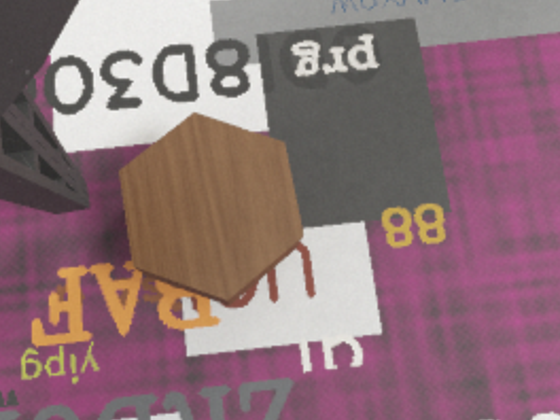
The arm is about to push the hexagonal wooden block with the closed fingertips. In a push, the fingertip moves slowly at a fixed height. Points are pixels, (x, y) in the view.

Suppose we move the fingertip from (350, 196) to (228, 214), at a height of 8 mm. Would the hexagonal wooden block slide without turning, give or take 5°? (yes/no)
yes
